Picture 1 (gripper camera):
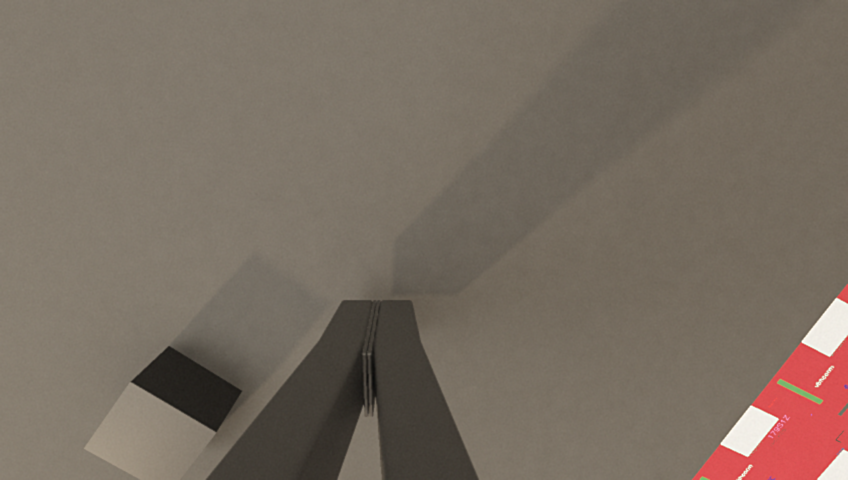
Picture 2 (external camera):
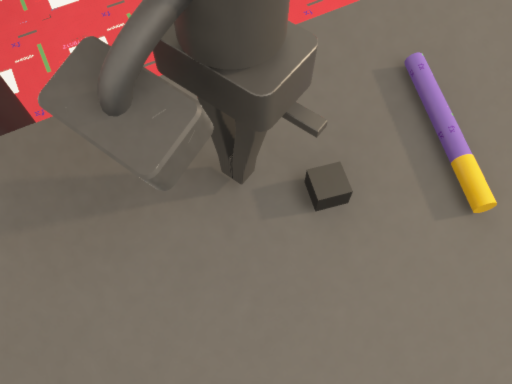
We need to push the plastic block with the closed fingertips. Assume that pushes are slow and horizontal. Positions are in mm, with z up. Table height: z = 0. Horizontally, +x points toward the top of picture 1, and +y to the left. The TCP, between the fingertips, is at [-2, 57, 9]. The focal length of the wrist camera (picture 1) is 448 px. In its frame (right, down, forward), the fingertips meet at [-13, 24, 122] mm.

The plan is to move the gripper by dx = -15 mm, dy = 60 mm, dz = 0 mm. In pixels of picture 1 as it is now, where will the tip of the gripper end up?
[164, 378]

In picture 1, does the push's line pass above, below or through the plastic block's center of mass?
Above it

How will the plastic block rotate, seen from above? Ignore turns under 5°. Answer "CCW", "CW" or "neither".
CCW
